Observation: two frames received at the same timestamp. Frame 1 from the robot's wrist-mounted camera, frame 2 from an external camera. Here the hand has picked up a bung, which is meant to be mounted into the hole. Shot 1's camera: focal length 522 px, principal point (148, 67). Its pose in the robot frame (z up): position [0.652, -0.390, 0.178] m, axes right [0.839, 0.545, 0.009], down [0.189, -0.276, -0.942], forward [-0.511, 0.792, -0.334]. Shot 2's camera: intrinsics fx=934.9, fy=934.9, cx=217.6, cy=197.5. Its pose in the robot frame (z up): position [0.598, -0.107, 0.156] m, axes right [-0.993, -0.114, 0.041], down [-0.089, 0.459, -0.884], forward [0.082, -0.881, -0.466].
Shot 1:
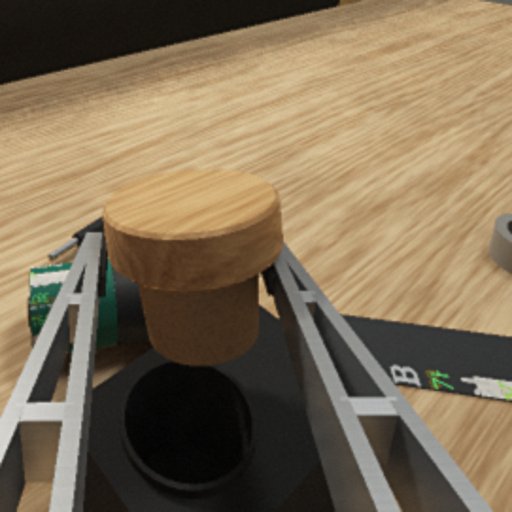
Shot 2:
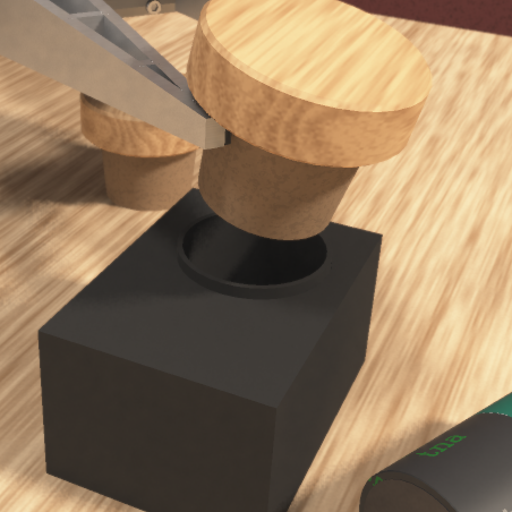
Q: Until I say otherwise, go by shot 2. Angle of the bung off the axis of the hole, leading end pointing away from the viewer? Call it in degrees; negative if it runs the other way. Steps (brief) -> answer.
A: If it were straight, the bung would be seen about 63° from end-on
It's seen about 56° from end-on
Its upper end leans 63 - 56 = 7° toward the viewer, so its leading end points away from the viewer
So: +7

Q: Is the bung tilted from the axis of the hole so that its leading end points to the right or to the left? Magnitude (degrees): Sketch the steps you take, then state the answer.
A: Leading end at (265, 194)
30 mm back along its center line: (306, 76)
If it were straight, that would be at (274, 63)
The difference has a component of 32.0 px to the right
At about 5.0 px/mm, that's 32.0 / 5.0 = 6.4 mm
Its upper end leans asin(6.4 / 30) = 12° that way, so its leading end points to the left
So: 12° left

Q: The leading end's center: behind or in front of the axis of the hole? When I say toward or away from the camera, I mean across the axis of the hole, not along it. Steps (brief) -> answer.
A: Shot 2: leading end at (265, 194), hole at (254, 245)
Shot 1: leading end at (203, 328), hole at (187, 415)
Let g be the gap along the axis, d the offset away from shot 2's camera, and s the offset to the right in shot 2
s ≈ 1.6 mm
In shot 2 it looks 11.2 mm out along the axis: 0.86 g + 0.51 d = 11.2
In shot 1 it looks 20.5 mm out along the axis: 0.6 g - 0.73 d + 0.33 s = 20.5
Solving: g = 19.7 mm, d = -11.2 mm
So: In front
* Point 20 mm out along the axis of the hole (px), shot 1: (190, 359)
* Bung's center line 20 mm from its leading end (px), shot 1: (196, 259)
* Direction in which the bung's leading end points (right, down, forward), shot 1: [0.11, 0.99, 0.12]
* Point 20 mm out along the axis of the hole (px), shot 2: (259, 170)
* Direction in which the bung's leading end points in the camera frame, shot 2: [-0.24, 0.78, 0.57]
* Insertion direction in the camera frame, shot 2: [-0.04, 0.88, 0.47]
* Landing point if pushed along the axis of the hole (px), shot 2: (259, 271)
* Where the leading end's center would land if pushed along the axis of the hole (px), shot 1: (200, 380)

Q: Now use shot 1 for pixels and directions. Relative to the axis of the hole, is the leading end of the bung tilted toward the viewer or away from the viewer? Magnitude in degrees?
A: 12° toward

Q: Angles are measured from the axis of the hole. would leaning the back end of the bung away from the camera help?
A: no

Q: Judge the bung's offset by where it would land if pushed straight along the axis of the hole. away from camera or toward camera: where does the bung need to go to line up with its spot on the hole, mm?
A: toward camera, 10.9 mm
